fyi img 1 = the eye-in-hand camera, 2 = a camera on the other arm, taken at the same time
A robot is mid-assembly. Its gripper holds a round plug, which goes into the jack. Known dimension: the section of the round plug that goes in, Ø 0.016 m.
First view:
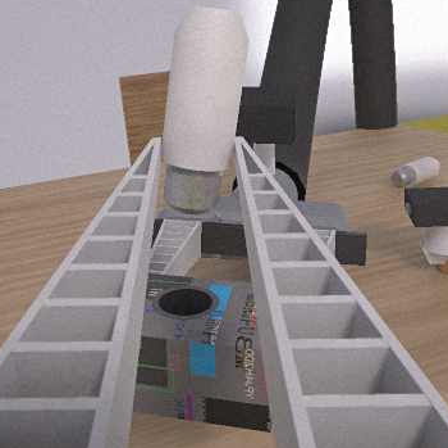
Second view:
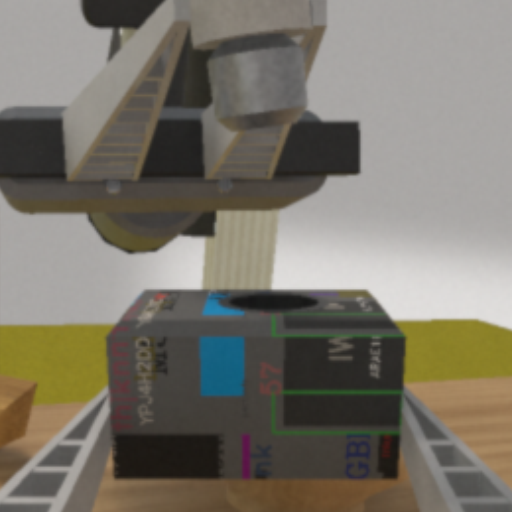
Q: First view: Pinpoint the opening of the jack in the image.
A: [185, 301]

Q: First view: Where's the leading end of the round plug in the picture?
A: [189, 207]

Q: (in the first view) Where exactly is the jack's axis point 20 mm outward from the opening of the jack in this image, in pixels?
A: [184, 239]

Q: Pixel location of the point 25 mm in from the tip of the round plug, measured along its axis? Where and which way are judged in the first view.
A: [200, 122]

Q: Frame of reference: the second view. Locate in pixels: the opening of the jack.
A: [273, 302]

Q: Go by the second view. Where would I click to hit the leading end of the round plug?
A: [263, 127]

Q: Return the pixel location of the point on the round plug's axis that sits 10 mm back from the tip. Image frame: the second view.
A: [255, 65]

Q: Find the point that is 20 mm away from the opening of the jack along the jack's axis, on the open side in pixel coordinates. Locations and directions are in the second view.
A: [274, 188]

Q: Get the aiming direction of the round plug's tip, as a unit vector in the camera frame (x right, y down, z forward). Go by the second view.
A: [0.14, 0.94, 0.33]

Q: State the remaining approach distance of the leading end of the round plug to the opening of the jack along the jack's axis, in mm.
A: 30.1 mm

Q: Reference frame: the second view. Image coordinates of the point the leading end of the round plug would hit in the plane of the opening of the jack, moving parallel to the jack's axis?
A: [263, 301]

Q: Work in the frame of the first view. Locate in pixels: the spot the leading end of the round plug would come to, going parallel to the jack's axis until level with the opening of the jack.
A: [191, 303]

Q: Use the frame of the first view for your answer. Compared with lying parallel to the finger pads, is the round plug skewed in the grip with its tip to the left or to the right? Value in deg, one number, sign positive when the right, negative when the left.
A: -8

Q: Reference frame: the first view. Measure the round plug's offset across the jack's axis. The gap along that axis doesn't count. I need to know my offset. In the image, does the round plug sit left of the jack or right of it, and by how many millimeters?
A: Right of it, 1.7 mm

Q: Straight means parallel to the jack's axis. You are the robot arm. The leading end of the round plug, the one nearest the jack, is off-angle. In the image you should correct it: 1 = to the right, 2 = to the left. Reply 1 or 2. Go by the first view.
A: 1

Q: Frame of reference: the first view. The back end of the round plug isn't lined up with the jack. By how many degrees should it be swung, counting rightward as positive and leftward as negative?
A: -8°
